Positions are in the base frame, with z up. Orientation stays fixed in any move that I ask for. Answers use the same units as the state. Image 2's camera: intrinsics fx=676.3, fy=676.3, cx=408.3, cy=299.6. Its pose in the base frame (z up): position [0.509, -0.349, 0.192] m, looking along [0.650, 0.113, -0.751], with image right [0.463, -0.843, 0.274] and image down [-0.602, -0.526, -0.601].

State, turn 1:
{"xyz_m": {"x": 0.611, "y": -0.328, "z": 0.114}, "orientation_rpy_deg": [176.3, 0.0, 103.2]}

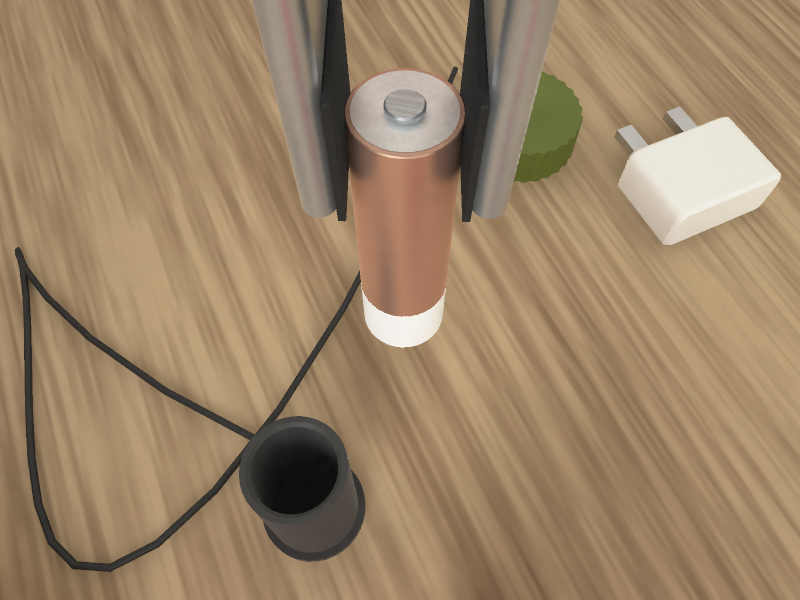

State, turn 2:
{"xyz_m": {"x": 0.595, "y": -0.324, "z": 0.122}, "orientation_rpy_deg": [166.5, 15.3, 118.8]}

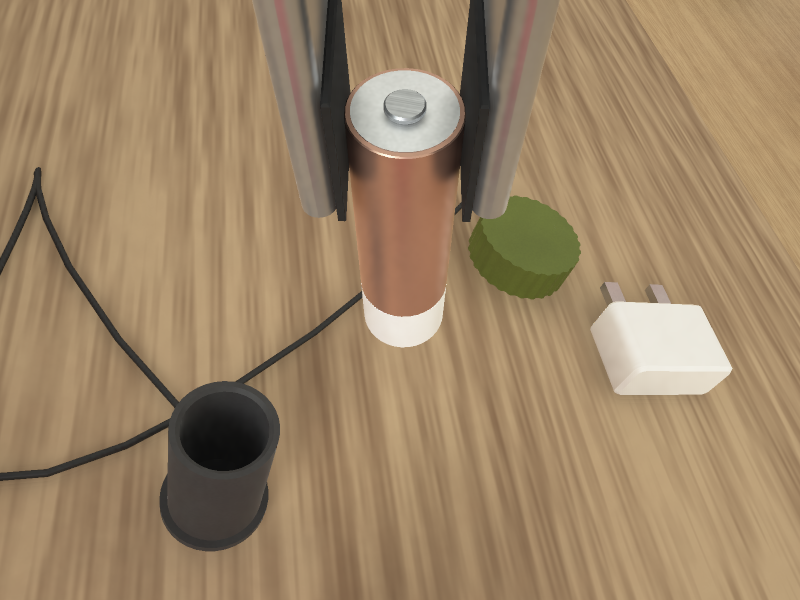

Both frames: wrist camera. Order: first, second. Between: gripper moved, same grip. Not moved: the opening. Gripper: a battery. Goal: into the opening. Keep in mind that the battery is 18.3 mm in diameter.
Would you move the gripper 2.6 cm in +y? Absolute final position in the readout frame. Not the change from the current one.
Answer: {"x": 0.595, "y": -0.298, "z": 0.122}
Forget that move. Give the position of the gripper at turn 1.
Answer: {"x": 0.611, "y": -0.328, "z": 0.114}
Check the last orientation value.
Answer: [166.5, 15.3, 118.8]
